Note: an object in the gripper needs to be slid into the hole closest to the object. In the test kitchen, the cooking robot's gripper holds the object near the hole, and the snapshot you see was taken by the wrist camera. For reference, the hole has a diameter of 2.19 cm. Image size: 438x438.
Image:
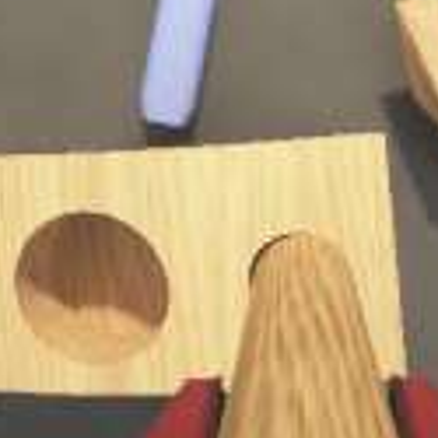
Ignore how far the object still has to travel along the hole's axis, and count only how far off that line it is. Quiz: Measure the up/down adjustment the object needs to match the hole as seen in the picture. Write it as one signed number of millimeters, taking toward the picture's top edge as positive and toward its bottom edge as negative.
-1.2 mm

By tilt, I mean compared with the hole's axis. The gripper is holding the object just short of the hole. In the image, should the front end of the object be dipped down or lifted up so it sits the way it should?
down

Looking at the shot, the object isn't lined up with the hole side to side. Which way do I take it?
Left

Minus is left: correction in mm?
-1.5 mm

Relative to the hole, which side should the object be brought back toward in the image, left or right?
Left
